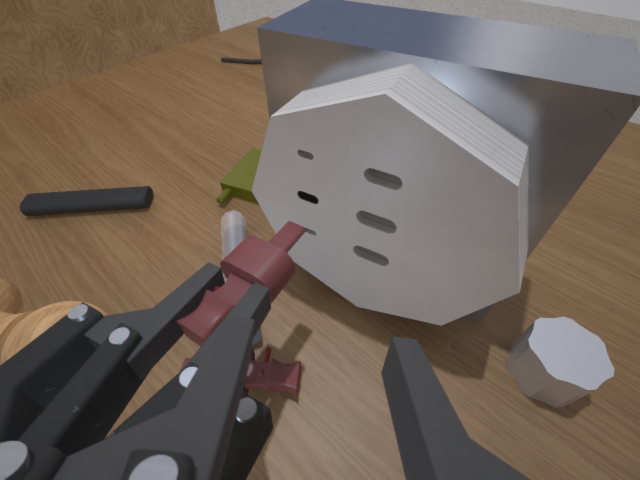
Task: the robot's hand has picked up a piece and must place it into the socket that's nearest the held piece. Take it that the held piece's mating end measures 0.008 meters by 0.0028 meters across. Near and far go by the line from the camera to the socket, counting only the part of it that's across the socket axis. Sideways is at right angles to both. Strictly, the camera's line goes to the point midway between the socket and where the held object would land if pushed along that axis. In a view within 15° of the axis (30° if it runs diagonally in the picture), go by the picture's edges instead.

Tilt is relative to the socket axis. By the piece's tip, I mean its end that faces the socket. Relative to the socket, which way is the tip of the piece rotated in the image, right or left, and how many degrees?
Right, 2 degrees

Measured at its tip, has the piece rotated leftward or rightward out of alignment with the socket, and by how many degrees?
Rightward, 2°

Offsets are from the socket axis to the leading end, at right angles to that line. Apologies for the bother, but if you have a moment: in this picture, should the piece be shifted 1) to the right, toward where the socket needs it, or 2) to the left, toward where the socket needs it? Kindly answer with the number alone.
2

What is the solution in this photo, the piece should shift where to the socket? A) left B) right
A

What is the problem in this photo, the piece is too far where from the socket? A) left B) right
B
